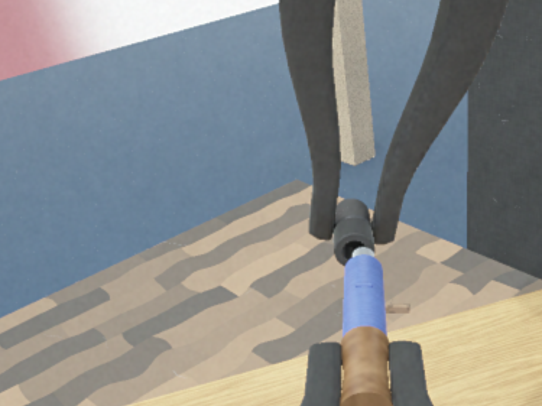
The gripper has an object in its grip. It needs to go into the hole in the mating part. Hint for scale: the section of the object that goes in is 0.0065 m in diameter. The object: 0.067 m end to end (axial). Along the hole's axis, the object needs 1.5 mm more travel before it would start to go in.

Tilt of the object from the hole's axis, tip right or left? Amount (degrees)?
3° right
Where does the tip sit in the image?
[363, 256]
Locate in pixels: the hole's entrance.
[354, 251]
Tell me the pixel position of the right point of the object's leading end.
[374, 256]
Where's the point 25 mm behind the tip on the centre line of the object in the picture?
[364, 303]
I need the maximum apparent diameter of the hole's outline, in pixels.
24
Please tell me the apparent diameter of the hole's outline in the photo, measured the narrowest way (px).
21
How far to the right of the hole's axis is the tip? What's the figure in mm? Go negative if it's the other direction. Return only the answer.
+2.3
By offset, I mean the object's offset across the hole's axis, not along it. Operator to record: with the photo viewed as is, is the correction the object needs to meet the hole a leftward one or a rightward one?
Leftward
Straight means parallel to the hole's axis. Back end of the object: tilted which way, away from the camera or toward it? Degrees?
Toward the camera, 3°
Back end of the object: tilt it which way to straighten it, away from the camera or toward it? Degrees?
Away from the camera, 3°
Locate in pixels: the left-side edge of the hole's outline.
[342, 253]
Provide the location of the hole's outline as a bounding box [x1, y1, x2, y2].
[342, 241, 366, 261]
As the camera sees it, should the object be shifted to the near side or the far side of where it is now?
the near side
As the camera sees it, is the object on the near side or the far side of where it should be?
the far side
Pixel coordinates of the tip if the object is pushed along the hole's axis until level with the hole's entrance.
[363, 254]
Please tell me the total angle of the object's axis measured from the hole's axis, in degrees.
4
